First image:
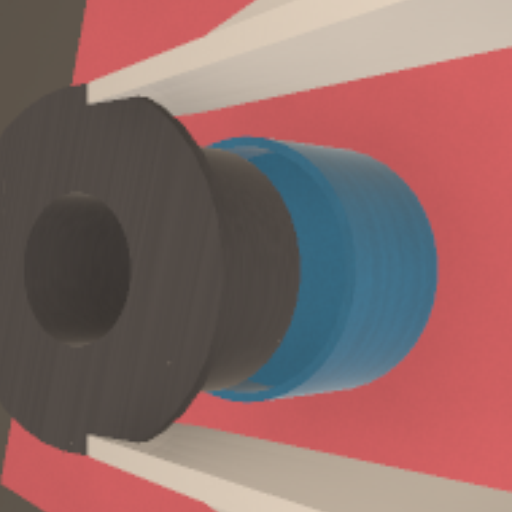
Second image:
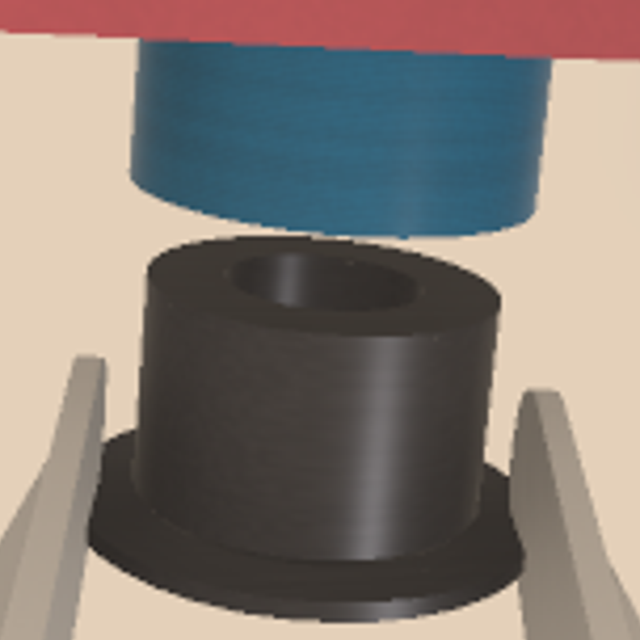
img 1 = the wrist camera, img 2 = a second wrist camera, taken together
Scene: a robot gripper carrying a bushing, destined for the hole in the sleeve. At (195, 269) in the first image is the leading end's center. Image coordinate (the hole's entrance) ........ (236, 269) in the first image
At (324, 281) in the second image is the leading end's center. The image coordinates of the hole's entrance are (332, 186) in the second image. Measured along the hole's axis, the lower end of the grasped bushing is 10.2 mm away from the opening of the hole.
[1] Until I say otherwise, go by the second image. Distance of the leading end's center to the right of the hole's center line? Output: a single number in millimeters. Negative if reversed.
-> 0.0
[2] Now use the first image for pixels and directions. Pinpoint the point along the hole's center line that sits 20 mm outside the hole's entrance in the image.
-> (152, 269)
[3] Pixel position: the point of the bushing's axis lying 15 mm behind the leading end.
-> (128, 269)
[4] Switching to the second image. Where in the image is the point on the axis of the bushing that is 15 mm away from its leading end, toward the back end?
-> (312, 416)
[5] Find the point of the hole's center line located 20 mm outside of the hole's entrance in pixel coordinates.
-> (316, 370)
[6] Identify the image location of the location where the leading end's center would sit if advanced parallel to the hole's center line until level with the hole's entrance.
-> (332, 186)
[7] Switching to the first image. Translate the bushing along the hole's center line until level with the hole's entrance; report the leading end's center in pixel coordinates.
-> (236, 269)
